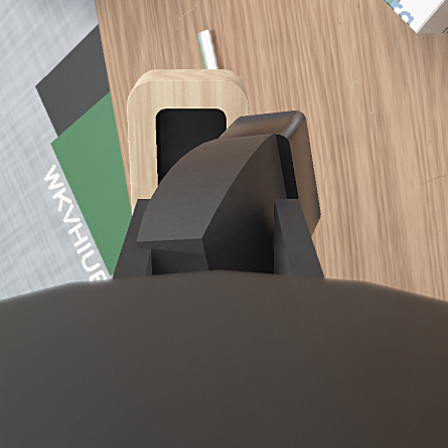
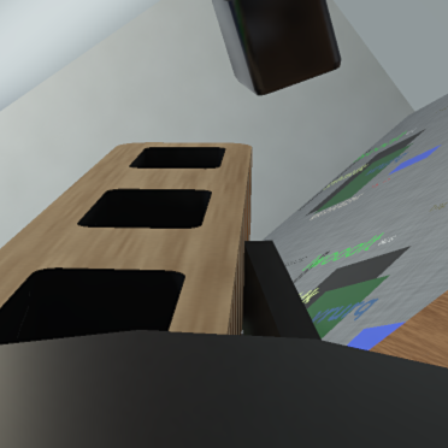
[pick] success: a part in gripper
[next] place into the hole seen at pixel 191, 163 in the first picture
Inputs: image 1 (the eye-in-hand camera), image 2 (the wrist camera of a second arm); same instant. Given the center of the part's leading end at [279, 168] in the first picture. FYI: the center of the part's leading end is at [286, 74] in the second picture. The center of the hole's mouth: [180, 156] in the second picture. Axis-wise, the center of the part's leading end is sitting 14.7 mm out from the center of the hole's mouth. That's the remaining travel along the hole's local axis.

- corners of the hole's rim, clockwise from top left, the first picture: [155, 108], [226, 108], [226, 215], [158, 215]
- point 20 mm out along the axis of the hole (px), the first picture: [188, 189]
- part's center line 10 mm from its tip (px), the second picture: [270, 20]
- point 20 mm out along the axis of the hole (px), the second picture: [179, 45]
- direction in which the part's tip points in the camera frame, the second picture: [0.33, 0.88, 0.34]
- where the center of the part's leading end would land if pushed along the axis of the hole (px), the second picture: [283, 155]
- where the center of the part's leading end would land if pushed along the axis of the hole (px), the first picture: [274, 151]
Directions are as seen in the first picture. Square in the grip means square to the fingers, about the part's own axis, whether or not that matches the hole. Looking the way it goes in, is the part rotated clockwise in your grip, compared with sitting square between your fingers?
No
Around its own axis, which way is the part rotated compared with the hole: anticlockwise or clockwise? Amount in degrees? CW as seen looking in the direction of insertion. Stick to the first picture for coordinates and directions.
anticlockwise, 10.7°
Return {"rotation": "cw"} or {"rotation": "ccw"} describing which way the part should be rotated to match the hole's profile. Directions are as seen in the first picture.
{"rotation": "cw"}
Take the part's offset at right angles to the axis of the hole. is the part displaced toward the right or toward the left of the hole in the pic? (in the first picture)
toward the right
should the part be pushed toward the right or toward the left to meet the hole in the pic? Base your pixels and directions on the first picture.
toward the left
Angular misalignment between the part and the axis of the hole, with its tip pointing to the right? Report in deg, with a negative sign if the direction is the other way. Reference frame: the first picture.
18.1
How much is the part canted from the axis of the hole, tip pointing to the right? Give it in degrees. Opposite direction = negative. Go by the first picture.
18.1
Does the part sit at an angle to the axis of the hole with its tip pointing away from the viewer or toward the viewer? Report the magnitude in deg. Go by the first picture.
toward, 4.8°
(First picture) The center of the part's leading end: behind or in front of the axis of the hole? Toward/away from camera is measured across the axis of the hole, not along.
in front
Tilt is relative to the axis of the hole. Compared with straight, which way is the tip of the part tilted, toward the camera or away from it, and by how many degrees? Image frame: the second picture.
Away from the camera, 5.5°
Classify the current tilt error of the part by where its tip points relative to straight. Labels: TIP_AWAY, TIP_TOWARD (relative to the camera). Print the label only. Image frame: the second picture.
TIP_AWAY
